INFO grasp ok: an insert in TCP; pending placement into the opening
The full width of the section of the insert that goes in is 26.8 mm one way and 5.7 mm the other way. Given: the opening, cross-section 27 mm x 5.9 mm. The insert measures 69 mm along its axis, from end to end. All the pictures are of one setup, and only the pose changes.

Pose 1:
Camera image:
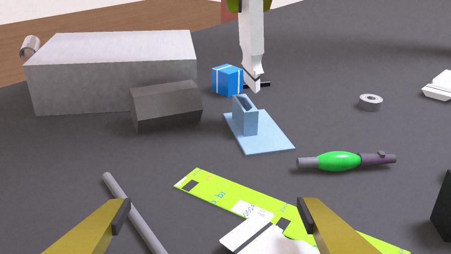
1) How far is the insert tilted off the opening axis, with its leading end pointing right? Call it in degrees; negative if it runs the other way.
5
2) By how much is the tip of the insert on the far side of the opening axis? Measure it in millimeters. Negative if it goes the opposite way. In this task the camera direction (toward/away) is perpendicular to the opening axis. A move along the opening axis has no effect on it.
5.2
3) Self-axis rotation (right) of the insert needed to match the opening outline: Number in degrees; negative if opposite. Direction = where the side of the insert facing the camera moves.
-1
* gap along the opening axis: 10.8 mm

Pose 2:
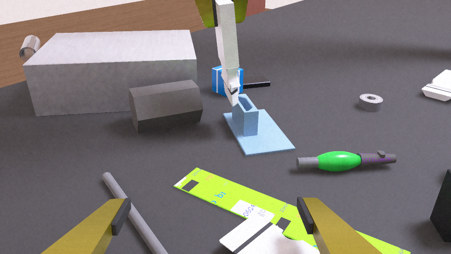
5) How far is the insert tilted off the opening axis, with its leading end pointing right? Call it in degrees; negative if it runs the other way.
6
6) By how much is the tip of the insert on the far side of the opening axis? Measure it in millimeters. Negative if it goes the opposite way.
-2.8
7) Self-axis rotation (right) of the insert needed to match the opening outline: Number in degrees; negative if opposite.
2
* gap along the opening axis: 4.2 mm

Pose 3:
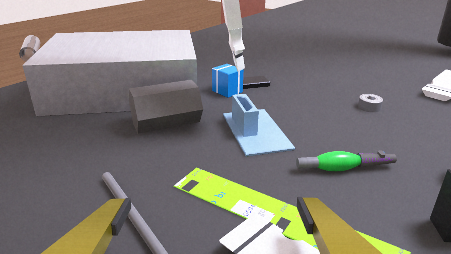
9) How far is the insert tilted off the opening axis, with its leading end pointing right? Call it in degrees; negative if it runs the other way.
9
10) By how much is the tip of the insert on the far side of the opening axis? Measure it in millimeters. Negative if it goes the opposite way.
1.1
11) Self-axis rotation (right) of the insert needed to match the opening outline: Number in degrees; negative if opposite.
10
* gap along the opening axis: 27.8 mm

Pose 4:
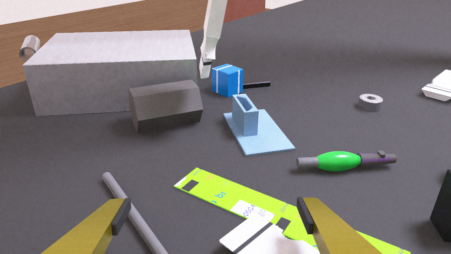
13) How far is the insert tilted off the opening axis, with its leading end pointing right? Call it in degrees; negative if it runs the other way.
-11
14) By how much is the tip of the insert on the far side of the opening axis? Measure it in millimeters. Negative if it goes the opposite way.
-5.3
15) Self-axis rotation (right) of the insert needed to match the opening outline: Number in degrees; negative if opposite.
8
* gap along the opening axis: 24.4 mm

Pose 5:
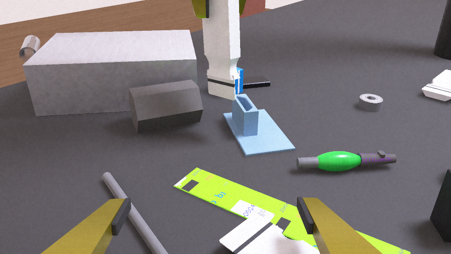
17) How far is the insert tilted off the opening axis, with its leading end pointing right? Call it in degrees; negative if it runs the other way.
3
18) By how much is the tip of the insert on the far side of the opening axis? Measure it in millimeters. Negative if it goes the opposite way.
-10.7
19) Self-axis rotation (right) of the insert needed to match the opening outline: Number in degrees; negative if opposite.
-29
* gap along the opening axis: 9.4 mm

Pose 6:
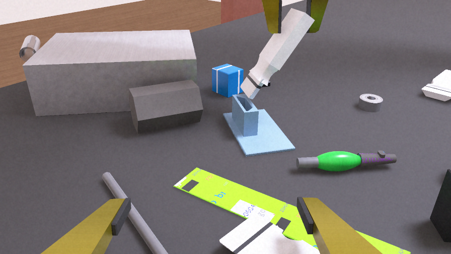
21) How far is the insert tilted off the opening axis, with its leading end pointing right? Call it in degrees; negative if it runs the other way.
-32
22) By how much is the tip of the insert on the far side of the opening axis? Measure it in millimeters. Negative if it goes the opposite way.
8.1
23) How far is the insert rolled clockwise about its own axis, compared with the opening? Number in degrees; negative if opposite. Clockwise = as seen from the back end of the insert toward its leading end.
4
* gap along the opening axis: 3.5 mm

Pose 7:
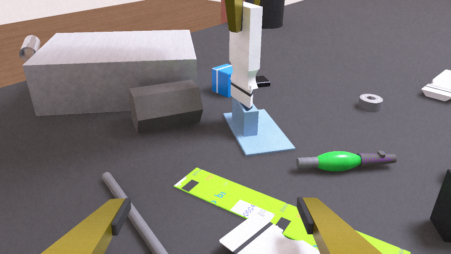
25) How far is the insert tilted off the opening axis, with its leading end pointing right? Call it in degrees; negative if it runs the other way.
0
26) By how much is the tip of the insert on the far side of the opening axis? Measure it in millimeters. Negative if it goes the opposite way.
1.8
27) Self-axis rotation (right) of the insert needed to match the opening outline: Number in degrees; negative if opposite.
-16
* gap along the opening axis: 0.2 mm

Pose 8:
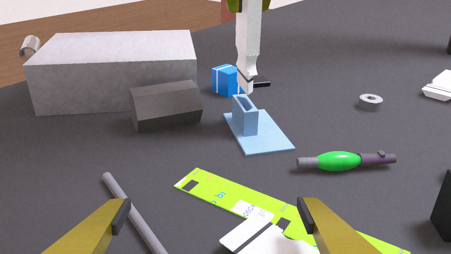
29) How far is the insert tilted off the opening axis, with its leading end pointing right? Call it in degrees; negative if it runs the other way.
0
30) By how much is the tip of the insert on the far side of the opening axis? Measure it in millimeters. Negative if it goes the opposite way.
0.0
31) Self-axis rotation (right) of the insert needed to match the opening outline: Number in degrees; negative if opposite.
0
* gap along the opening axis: 11.4 mm
